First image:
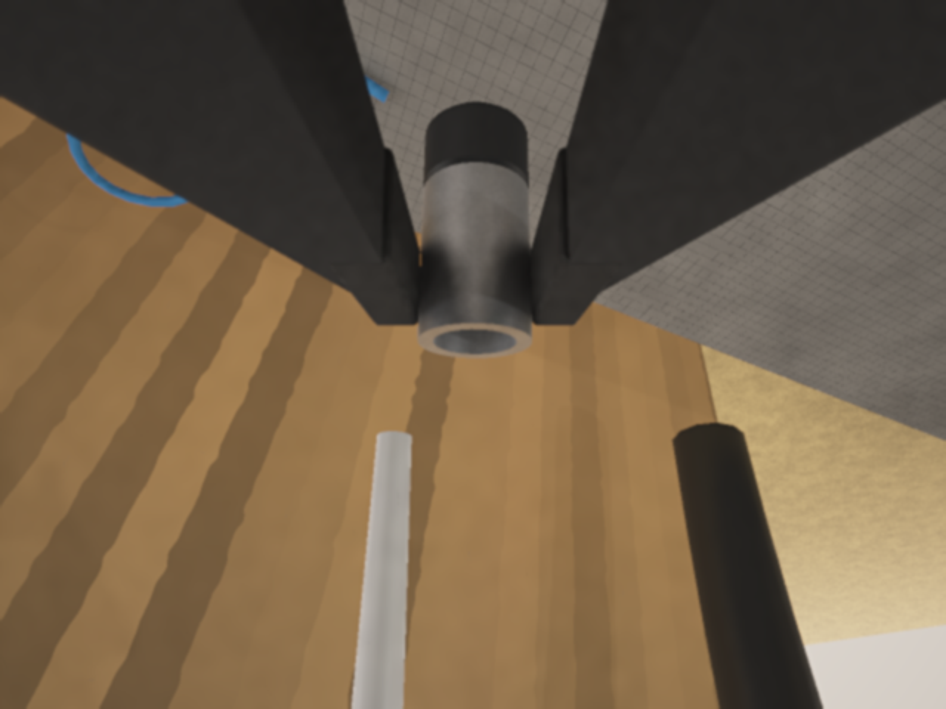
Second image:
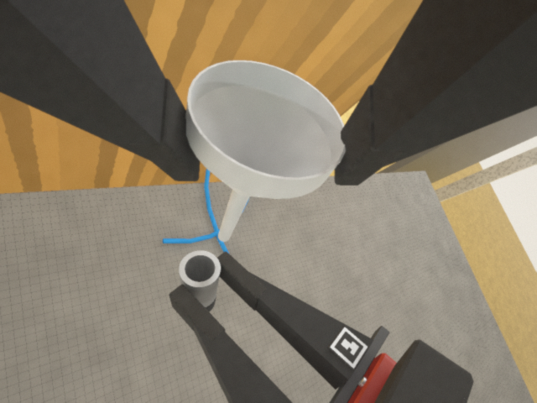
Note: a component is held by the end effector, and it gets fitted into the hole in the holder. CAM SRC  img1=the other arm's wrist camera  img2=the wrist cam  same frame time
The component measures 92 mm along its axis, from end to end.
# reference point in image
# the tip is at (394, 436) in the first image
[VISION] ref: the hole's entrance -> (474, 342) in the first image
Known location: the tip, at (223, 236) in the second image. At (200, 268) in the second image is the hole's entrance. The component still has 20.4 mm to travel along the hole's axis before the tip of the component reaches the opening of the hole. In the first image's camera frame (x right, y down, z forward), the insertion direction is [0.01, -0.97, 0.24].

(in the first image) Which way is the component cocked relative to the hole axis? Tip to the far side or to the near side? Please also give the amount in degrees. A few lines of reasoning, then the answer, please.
If it were straight, the component would be seen about 83° from end-on
It's seen about 75° from end-on
Its rear end leans 83 - 75 = 8° to the near side, so its tip points to the far side
So: Far side, 8°
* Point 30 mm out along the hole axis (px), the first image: (473, 485)
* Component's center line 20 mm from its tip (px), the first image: (388, 538)
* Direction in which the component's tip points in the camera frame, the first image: [0.00, -0.92, 0.39]
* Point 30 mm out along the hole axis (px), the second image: (201, 241)
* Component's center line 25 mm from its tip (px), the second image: (232, 214)
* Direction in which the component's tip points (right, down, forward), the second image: [-0.30, 0.51, 0.81]
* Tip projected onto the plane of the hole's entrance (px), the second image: (221, 253)
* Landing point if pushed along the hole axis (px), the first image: (398, 340)
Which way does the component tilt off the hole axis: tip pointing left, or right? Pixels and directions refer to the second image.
Left
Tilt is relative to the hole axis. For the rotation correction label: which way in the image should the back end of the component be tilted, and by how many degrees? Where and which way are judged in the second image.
Left, 6°
